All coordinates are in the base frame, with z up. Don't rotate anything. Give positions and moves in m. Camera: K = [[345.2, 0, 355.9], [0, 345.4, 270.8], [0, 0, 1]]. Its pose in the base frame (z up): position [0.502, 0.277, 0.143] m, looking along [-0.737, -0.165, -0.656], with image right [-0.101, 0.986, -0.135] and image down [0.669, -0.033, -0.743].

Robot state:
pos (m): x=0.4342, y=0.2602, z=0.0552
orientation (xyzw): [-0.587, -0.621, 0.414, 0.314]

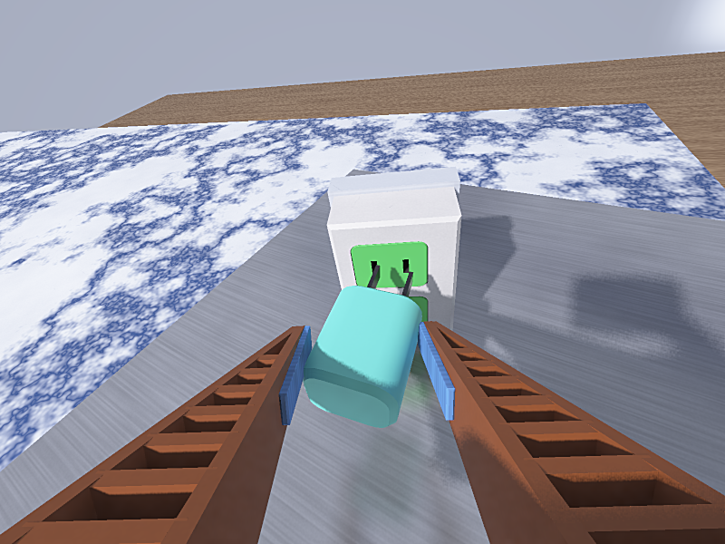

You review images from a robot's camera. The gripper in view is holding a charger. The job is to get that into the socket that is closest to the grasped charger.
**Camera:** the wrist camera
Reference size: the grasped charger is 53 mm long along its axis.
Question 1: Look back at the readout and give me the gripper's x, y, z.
x=0.4342, y=0.2602, z=0.0552
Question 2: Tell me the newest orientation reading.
[-0.587, -0.621, 0.414, 0.314]
